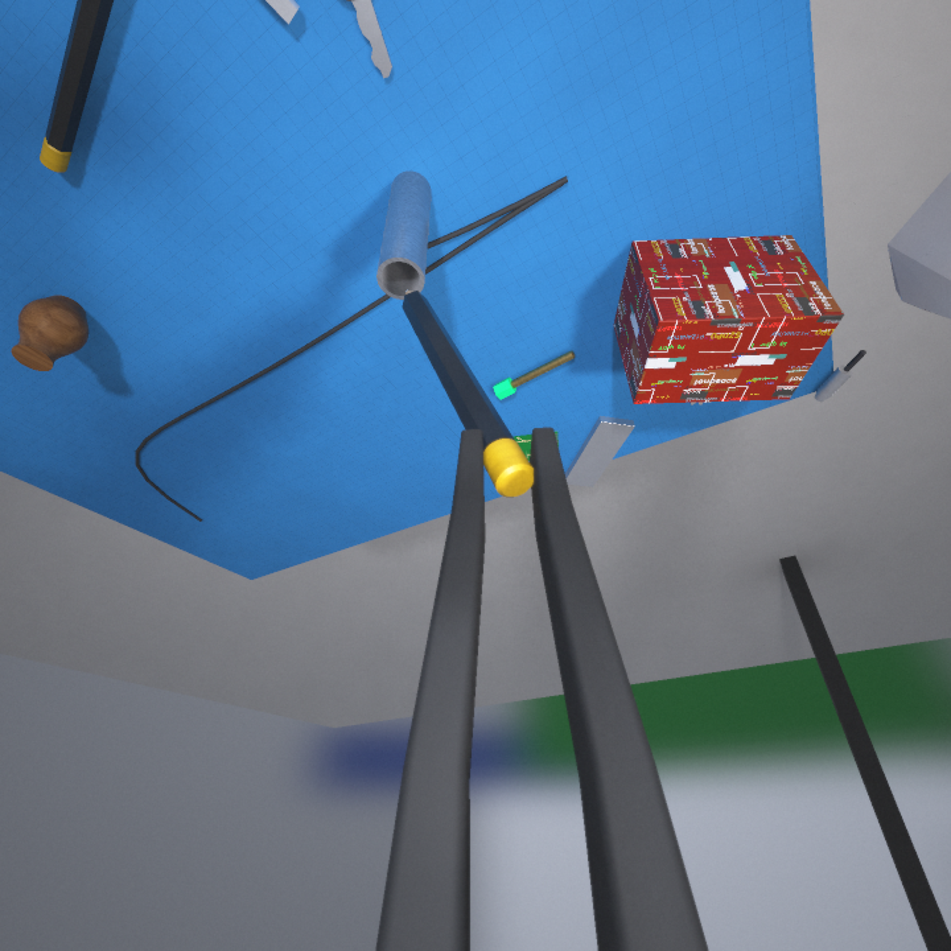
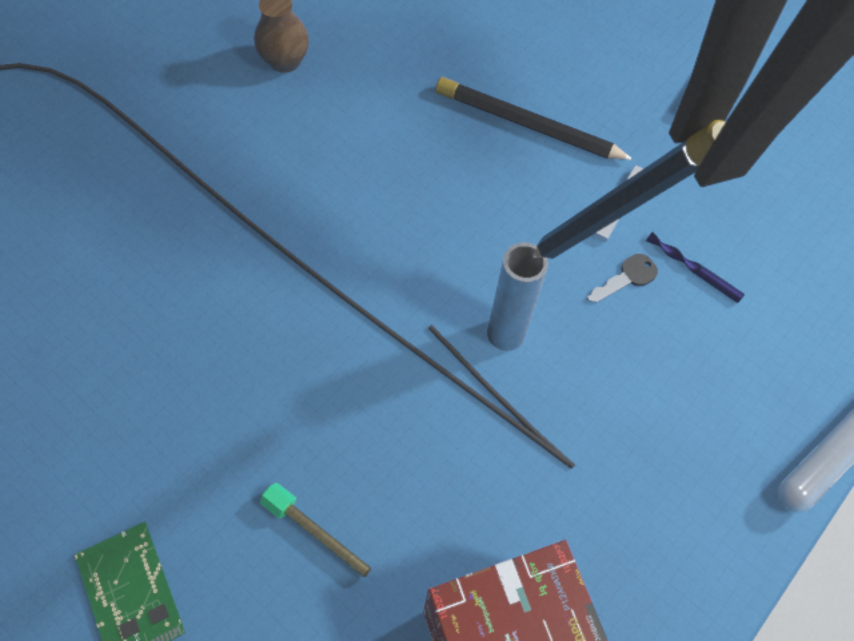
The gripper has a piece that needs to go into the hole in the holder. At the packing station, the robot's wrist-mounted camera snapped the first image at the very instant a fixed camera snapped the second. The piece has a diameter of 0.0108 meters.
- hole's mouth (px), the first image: (400, 279)
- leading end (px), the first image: (407, 291)
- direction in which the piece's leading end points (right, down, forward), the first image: [-0.30, -0.62, 0.72]
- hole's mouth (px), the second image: (525, 261)
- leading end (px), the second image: (534, 256)
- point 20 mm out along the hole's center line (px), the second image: (531, 239)
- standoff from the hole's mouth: 10.6 mm
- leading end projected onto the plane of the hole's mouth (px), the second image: (530, 268)
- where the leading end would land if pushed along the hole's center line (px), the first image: (409, 276)
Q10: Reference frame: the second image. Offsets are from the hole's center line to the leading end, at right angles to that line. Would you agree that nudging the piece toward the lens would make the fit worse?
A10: Yes
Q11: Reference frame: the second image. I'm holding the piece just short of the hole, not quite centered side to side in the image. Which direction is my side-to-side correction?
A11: Leftward.
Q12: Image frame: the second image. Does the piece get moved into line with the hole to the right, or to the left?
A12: left
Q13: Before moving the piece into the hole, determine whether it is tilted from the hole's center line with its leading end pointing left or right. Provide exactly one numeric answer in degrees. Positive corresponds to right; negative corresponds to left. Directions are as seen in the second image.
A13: -20
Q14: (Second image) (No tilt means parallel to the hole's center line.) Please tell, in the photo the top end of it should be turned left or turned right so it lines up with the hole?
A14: left
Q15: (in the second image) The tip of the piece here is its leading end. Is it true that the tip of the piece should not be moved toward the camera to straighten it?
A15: No
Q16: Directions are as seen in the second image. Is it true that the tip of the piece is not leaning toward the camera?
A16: Yes
